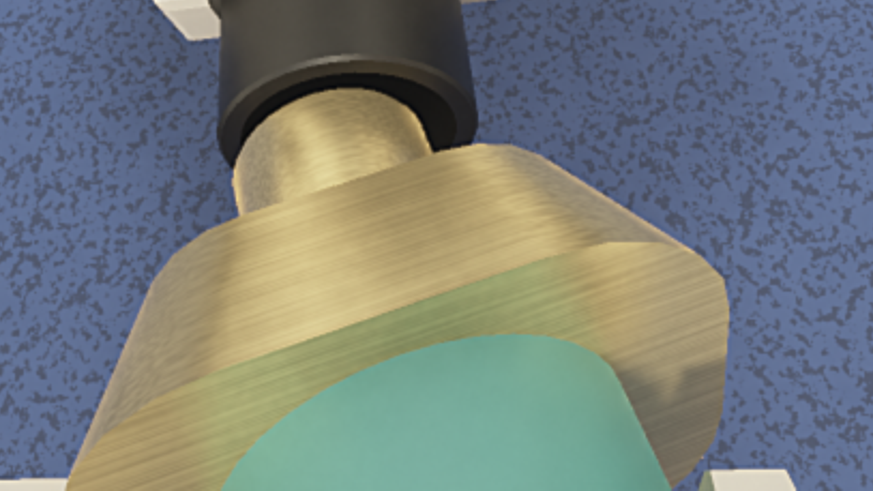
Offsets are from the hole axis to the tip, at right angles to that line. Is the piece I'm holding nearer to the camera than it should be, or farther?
It's nearer than it should be.

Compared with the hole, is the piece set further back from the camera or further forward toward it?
Further forward

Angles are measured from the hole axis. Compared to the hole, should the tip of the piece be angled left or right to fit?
Right.

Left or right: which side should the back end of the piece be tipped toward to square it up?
Left

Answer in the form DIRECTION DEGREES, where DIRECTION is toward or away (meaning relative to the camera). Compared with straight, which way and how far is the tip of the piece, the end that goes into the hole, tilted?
away 10

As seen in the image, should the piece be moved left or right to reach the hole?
Right
